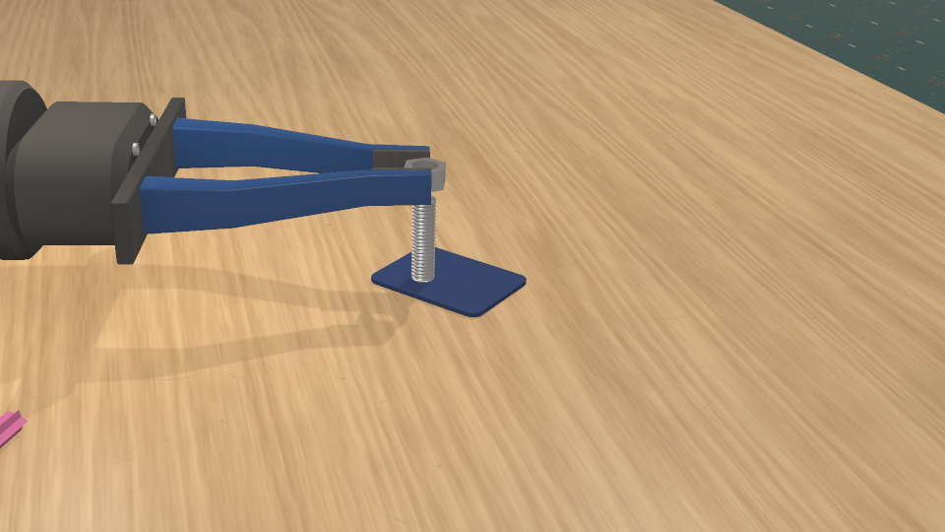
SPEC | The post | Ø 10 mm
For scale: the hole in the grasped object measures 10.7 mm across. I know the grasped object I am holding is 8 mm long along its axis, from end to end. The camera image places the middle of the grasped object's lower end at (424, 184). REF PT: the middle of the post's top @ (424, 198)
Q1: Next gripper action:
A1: It's lined up and straight, so guide it straight on.
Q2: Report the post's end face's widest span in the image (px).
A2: 23 px
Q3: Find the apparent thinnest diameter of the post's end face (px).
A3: 9 px
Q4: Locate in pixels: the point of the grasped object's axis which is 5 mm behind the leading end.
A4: (424, 173)
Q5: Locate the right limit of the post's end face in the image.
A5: (435, 198)
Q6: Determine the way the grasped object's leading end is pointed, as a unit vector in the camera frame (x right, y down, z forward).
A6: [-0.04, 0.90, 0.44]
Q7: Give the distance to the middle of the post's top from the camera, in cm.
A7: 46.5 cm
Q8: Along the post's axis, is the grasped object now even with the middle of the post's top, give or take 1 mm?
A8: no
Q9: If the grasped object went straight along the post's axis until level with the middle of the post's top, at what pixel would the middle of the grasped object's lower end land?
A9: (424, 198)
